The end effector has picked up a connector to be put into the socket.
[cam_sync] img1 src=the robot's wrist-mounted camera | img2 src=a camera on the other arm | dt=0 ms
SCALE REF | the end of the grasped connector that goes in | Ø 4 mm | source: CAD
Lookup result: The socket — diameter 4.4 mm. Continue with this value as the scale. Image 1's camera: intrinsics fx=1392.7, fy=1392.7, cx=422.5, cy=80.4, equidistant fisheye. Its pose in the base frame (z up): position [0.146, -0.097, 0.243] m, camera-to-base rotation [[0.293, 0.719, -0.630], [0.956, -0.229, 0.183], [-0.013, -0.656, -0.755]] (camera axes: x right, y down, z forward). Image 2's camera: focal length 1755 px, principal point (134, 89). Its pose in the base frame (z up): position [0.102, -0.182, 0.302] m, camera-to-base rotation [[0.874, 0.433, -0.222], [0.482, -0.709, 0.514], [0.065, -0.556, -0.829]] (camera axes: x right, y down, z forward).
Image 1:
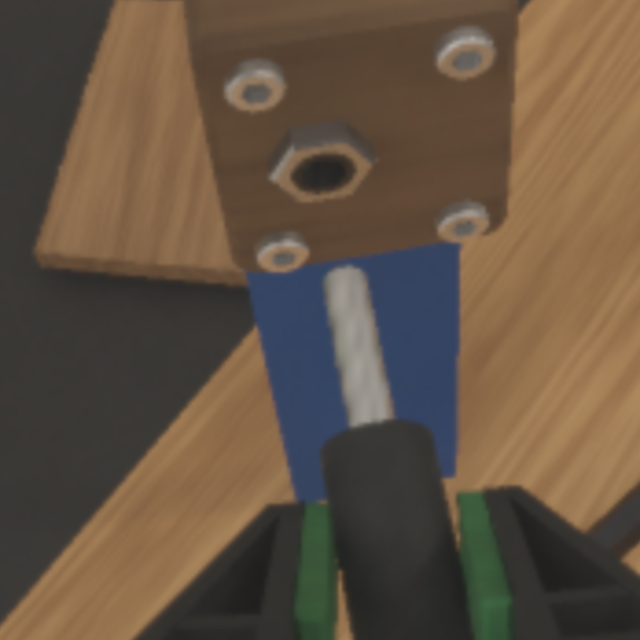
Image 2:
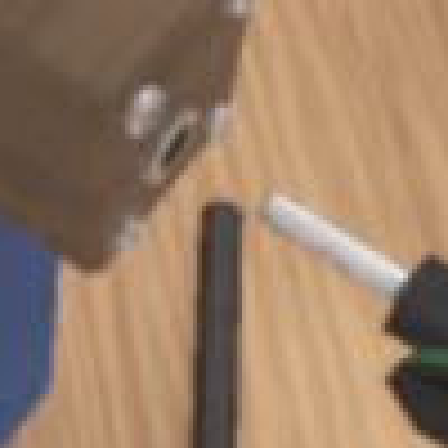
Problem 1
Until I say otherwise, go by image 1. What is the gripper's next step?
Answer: It's lined up and straight, so push it straight in.
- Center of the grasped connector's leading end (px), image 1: (343, 274)
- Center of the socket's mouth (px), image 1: (323, 173)
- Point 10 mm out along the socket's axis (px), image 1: (339, 257)
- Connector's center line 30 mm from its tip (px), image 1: (402, 576)
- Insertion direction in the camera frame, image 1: [-0.19, -0.74, 0.65]
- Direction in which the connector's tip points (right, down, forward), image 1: [-0.19, -0.74, 0.65]
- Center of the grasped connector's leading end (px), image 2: (264, 203)
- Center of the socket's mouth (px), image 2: (175, 148)
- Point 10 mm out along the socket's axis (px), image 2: (250, 194)
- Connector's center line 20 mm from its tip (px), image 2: (421, 301)
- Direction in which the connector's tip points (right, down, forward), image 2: [-0.82, -0.50, 0.28]
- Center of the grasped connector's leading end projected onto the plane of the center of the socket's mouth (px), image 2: (175, 148)
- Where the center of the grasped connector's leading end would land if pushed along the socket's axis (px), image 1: (323, 173)
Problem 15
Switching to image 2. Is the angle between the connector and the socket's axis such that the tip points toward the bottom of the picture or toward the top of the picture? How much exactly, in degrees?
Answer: 0°
